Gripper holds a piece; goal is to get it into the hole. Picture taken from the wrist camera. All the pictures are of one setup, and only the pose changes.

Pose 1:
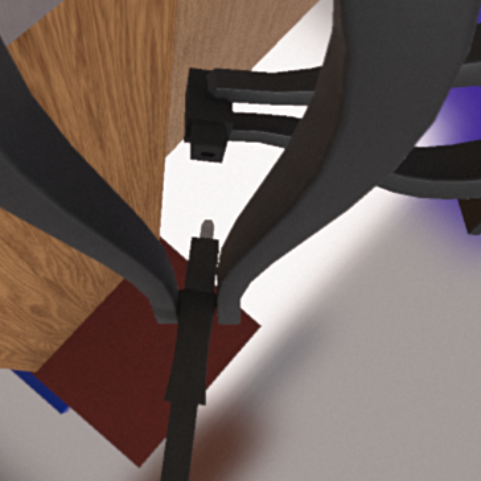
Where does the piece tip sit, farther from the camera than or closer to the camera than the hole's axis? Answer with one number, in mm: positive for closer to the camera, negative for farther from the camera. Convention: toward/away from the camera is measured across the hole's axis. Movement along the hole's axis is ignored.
0.9
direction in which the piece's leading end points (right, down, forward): [0.11, -0.96, 0.27]

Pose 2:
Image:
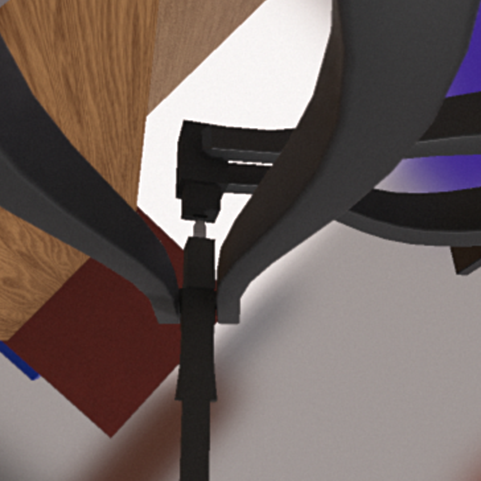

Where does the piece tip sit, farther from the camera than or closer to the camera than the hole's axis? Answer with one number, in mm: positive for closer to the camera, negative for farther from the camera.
-0.1
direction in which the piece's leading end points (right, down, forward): [0.00, -0.94, 0.35]

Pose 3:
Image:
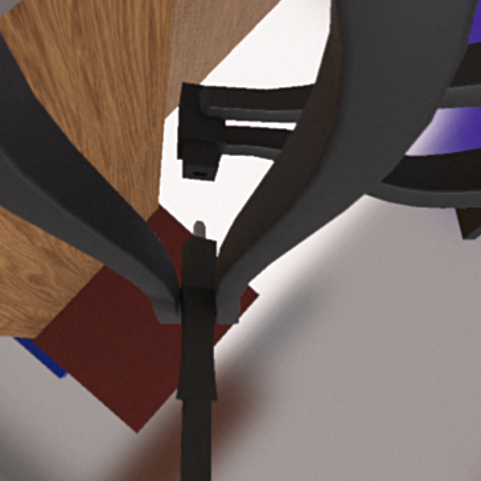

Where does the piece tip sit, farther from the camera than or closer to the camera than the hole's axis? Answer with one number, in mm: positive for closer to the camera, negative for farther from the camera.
1.1
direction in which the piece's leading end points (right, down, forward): [0.00, -0.94, 0.35]

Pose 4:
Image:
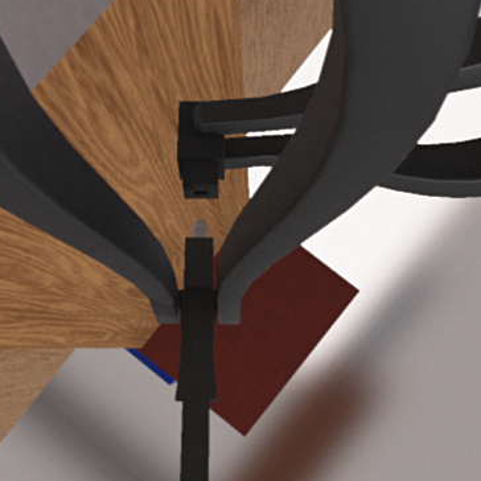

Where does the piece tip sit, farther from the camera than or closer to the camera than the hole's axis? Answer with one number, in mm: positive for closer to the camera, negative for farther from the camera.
0.0
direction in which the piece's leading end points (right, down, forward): [0.00, -0.94, 0.35]

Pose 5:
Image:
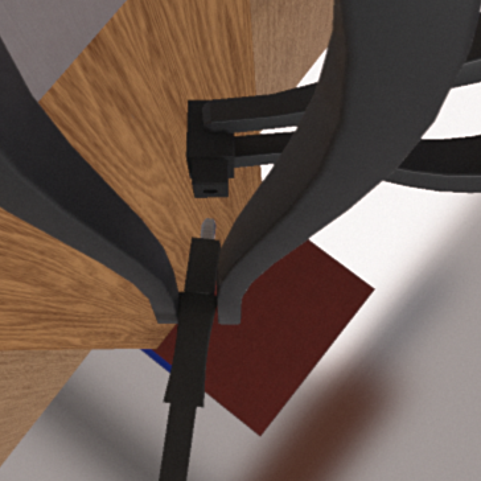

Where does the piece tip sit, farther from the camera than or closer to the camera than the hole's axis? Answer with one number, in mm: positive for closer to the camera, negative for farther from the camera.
3.0
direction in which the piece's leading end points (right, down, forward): [0.13, -0.97, 0.20]

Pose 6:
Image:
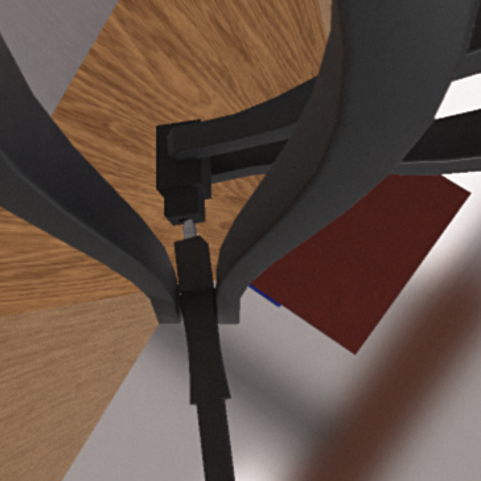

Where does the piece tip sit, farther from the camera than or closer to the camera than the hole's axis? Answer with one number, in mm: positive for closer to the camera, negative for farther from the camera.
3.8
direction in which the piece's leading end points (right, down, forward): [-0.13, -0.94, 0.30]

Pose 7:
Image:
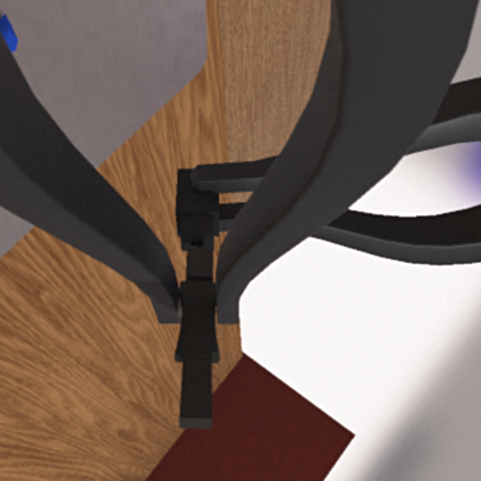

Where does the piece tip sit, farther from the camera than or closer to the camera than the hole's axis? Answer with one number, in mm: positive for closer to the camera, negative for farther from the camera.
-0.8
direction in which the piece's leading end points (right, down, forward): [-0.02, -0.60, 0.80]
